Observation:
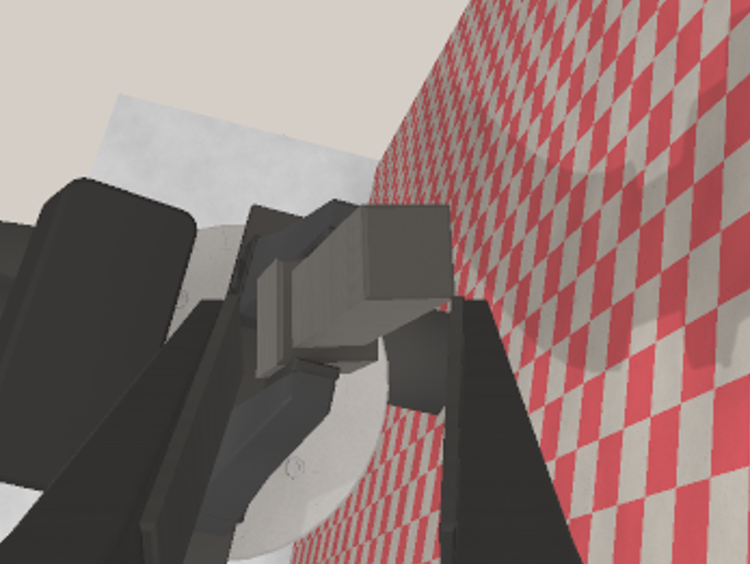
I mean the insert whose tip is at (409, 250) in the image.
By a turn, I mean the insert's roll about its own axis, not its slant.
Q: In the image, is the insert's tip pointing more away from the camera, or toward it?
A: toward
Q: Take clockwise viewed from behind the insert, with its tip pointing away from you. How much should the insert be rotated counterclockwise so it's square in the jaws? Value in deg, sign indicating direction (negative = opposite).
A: +15.1
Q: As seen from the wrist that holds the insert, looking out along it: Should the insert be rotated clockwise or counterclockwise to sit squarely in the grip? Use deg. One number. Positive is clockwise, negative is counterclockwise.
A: -15.1
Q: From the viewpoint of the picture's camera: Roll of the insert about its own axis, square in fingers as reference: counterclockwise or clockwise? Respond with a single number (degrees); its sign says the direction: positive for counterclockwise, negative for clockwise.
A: +15.1
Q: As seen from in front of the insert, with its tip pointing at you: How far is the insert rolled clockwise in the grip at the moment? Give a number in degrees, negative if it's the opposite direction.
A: -15.1
